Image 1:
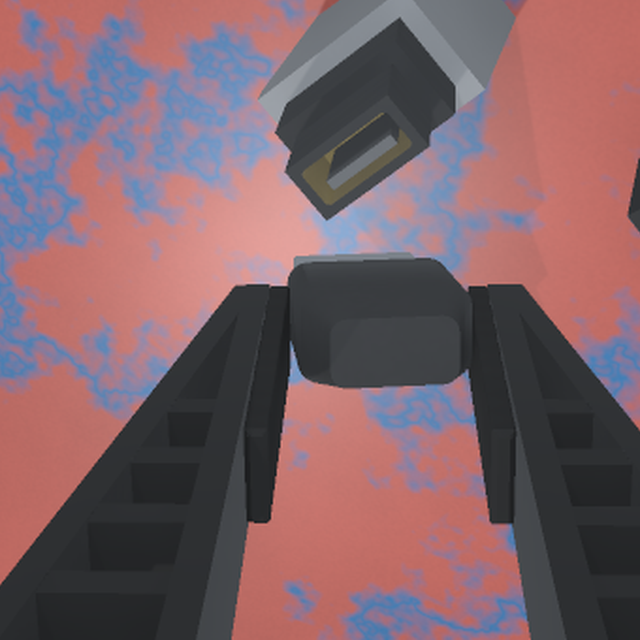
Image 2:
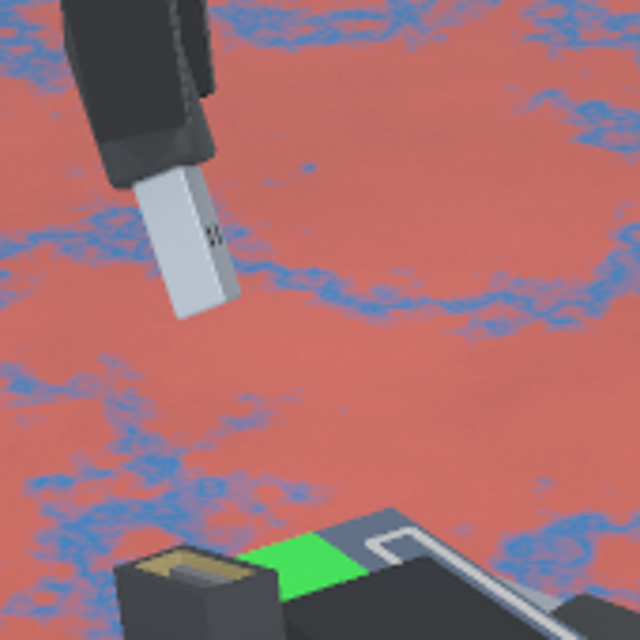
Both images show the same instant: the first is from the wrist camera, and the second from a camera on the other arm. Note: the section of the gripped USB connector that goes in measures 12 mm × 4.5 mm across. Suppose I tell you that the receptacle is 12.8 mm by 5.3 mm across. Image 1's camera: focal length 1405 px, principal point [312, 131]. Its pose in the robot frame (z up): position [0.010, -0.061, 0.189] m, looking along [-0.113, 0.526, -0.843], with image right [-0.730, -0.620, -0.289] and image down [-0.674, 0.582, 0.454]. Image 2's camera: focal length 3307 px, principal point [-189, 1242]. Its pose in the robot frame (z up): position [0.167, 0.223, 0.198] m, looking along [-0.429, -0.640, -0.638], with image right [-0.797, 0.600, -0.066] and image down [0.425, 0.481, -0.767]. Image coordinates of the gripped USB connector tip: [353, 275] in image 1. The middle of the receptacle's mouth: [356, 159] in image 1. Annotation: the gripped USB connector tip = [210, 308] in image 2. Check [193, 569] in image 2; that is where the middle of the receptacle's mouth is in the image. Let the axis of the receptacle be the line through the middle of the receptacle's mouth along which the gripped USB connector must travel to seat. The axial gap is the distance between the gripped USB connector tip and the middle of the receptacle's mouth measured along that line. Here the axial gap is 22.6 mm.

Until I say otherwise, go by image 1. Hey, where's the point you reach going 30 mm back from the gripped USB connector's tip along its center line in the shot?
[395, 351]
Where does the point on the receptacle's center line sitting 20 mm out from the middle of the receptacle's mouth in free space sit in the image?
[342, 225]
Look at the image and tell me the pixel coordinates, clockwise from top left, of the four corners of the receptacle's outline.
[299, 173], [385, 110], [413, 144], [328, 207]
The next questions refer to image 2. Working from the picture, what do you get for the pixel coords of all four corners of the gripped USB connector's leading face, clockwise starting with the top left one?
[177, 321], [226, 302], [243, 296], [195, 314]
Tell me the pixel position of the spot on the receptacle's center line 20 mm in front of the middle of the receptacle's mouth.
[164, 348]
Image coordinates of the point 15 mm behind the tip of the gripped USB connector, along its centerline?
[154, 139]
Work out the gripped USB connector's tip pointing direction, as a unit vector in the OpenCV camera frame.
[0.35, 0.91, 0.21]
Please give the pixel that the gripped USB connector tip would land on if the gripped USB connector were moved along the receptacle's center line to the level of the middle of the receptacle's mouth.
[242, 558]
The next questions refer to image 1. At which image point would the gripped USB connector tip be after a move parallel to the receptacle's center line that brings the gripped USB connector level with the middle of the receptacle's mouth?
[367, 194]
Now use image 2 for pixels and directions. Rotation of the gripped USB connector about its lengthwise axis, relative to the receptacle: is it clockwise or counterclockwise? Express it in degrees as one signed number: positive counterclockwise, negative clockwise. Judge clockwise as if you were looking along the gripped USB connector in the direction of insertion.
-38
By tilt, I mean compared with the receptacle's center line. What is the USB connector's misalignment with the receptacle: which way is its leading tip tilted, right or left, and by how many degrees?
Right, 11 degrees
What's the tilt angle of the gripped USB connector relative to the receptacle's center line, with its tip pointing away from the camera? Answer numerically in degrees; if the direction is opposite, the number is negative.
-13
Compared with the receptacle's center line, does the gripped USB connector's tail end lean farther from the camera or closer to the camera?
Farther
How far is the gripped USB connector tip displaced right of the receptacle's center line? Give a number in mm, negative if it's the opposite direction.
4.5
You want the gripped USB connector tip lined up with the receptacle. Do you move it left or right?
Left
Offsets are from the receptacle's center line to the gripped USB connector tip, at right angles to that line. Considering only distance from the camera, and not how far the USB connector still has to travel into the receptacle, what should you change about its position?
Move it closer to the camera
